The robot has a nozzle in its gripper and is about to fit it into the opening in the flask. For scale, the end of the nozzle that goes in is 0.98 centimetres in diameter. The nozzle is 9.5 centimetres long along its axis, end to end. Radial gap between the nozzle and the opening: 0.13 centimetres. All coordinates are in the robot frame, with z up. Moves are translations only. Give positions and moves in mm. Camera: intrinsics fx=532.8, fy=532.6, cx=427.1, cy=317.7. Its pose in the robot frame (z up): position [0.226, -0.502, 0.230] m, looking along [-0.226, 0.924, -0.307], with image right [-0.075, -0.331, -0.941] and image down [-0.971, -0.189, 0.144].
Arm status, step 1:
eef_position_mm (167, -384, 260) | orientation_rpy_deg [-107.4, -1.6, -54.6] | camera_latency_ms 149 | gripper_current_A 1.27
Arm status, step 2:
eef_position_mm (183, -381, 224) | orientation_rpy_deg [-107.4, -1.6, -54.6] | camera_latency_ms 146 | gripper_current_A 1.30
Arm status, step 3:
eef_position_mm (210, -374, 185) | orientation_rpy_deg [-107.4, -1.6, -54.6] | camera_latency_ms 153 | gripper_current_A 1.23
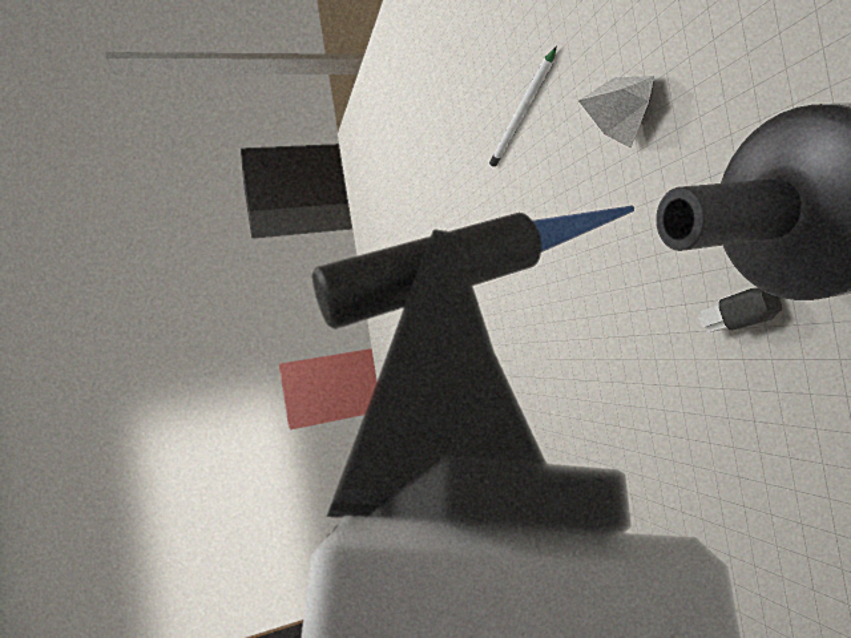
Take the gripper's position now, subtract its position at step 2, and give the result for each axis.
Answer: (27, 7, -39)
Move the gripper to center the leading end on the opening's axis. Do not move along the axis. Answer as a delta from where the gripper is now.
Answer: (-4, -3, 0)
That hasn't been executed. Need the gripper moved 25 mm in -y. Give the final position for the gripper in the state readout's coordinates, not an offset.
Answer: (210, -399, 185)
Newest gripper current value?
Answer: 1.23 A
